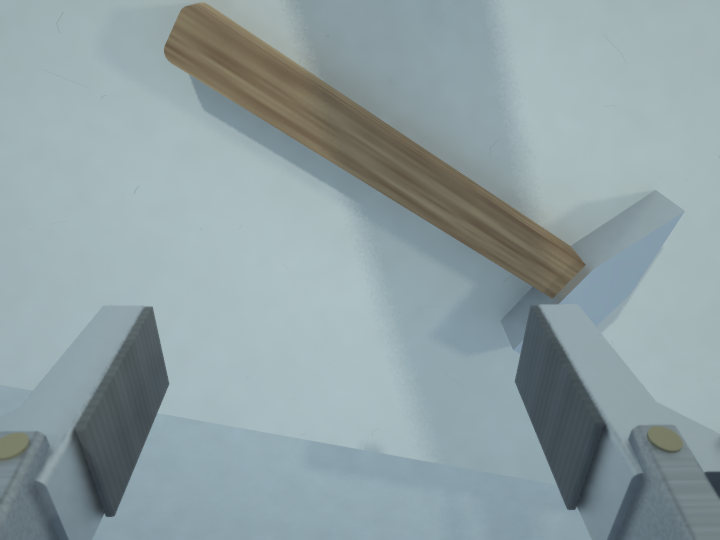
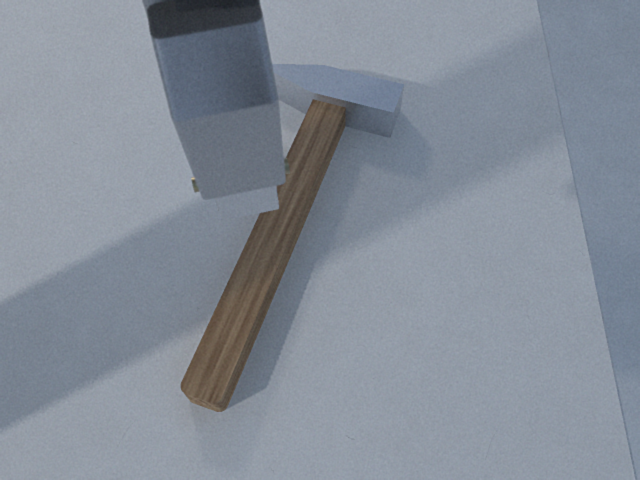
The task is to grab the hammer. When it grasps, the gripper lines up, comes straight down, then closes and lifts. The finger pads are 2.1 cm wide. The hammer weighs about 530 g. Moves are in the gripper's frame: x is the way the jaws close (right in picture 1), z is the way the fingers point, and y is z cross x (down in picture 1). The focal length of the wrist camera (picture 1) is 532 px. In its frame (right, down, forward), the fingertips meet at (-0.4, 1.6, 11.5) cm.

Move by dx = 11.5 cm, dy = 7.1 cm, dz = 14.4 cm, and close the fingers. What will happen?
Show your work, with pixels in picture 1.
Open fingertips: (488, 281) and (635, 280)
Their height above the table: 1.5 cm
Way in: clear.
The fingers overlap it by 1.2 cm from their tips.
Width at the pads: 6.7 cm
Once gripped, the pads press on it about 35° from head-on.
Weight: about 530 g
Center of mass: (557, 278), 0.8 cm horizontally from the middle of where it's gripped
The pads can hold that.
Answer: It's held firmly, and lifts cleanly.

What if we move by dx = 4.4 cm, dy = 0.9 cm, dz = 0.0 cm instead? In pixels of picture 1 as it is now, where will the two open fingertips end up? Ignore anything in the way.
(366, 376) and (705, 374)

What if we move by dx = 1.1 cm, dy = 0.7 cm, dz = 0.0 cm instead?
(215, 371) and (562, 368)

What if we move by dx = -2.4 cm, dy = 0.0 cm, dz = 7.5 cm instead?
(154, 207) and (386, 208)

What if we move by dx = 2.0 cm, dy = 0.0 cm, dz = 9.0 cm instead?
(291, 191) and (504, 191)
